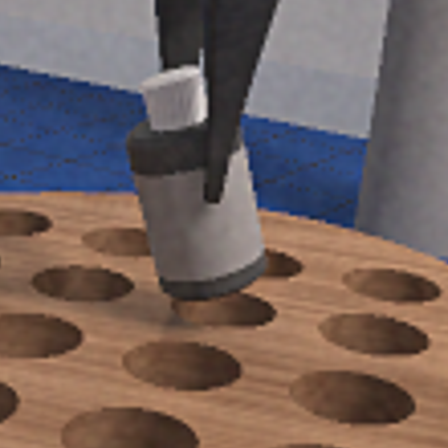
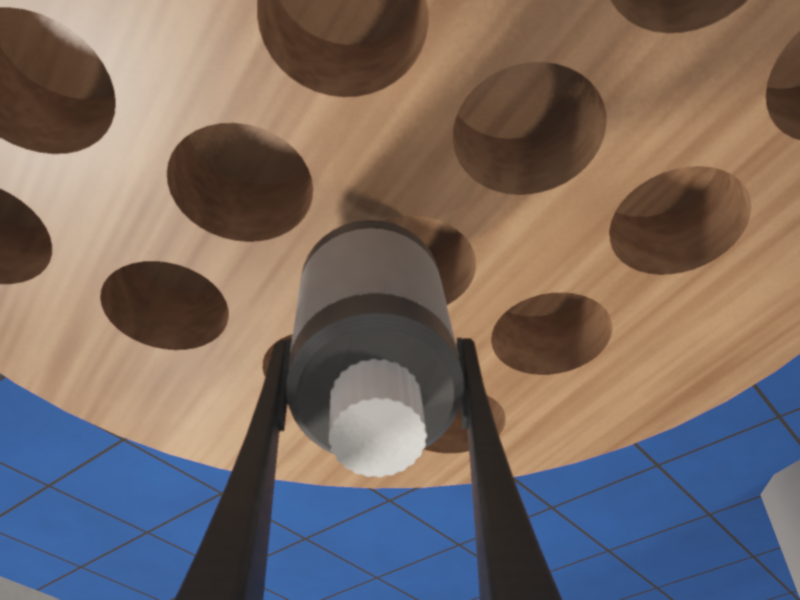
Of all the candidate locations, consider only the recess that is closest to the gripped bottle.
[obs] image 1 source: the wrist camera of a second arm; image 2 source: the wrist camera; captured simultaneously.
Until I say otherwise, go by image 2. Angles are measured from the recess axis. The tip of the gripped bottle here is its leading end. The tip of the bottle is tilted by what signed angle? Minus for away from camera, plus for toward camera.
-17°
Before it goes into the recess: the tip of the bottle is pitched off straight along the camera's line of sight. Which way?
Away from the lens
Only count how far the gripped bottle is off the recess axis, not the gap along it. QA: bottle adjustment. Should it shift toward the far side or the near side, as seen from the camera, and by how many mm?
Far side, 7.5 mm
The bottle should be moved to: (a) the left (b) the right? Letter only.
b
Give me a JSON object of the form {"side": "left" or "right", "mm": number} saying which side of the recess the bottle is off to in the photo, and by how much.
{"side": "left", "mm": 9.8}
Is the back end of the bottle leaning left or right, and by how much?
Right, 3°
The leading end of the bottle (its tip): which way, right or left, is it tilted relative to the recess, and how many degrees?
Left, 3°
